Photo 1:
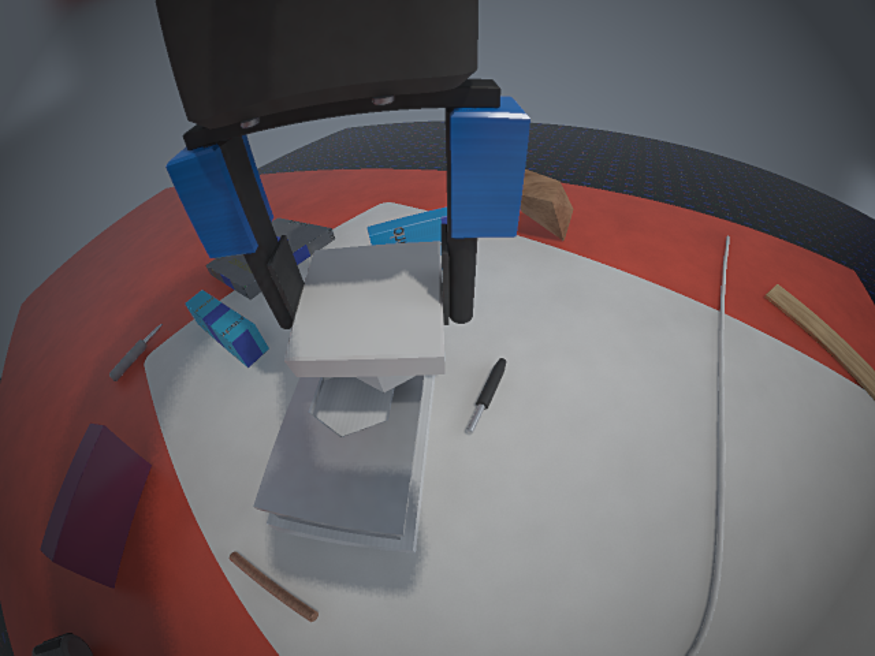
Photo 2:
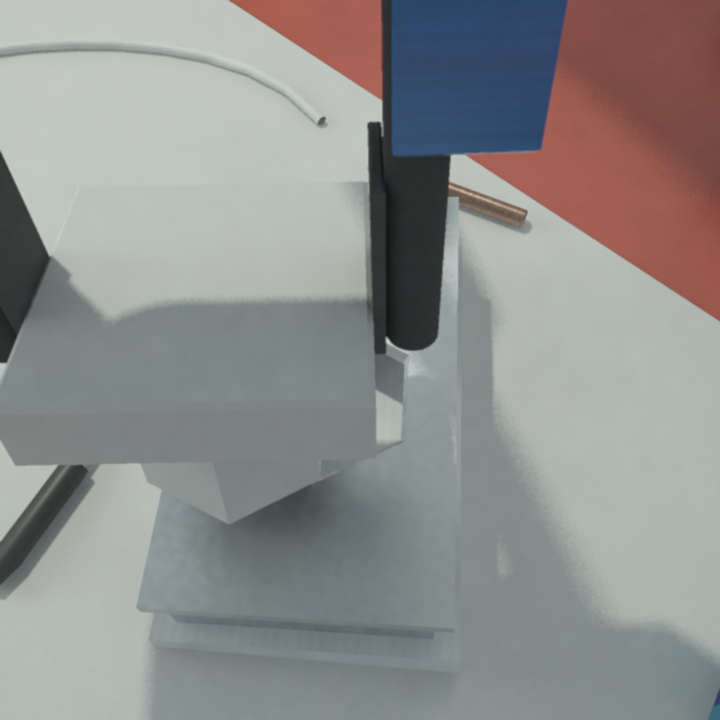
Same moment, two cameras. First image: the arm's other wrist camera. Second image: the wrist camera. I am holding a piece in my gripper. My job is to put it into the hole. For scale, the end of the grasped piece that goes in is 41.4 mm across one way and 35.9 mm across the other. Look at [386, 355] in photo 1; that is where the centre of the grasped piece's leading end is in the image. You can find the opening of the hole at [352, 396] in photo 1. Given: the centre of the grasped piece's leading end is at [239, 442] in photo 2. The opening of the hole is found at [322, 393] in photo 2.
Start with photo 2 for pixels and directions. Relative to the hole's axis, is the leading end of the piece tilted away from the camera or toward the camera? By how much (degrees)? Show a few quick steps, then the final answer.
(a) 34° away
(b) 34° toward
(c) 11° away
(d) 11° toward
Leading end at [239, 442]
30 mm back along its center line: [218, 346]
If it were straight, that would be at [211, 372]
The difference has a component of 24.8 px away from the camera
At about 4.46 px/mm, that's 24.8 / 4.46 = 5.6 mm
Its back end leans asin(5.6 / 30) = 11° that way, so its leading end points toward the camera
=> d
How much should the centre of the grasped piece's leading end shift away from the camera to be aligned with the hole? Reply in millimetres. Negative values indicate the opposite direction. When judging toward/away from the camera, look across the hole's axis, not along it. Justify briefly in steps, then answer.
Photo 2: leading end at [239, 442], hole at [322, 393]
Photo 1: leading end at [386, 355], hole at [352, 396]
Let g be the gap along the axis, d the offset away from photo 2's camera, and s the offset to the right in photo 2
s ≈ -21.2 mm
In photo 2 it looks -7.6 mm out along the axis: 0.49 g + 0.86 d + 0.1 s = -7.6
In photo 1 it looks 13.7 mm out along the axis: 0.62 g - 0.78 d + 0.12 s = 13.7
Solving: g = 10.6 mm, d = -12.4 mm
=> 12.4
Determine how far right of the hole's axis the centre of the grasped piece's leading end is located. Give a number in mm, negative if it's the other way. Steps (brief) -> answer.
Leading end at [239, 442], hole at [322, 393]
Gap along the axis ≈ 10.6 mm
Pushed straight in, it lands at [247, 462]
Its miss has a component of 91.2 px left
Scale that way ≈ 4.3 px/mm
Offset = 91.2 / 4.3 = 21.2 mm
=> -21.2
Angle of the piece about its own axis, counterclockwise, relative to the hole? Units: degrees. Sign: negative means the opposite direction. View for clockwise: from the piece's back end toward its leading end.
5
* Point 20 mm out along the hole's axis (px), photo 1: [343, 370]
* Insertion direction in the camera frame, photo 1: [0.02, 0.73, 0.69]
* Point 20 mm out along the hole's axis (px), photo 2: [315, 348]
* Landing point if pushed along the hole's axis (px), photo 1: [389, 369]
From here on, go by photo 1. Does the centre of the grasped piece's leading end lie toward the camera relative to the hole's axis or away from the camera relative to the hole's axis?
Away
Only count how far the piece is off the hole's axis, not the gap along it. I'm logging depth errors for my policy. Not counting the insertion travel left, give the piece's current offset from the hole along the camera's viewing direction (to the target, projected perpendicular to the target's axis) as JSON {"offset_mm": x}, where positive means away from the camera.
{"offset_mm": 11.4}
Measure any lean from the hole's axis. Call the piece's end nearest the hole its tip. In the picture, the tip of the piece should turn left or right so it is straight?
left
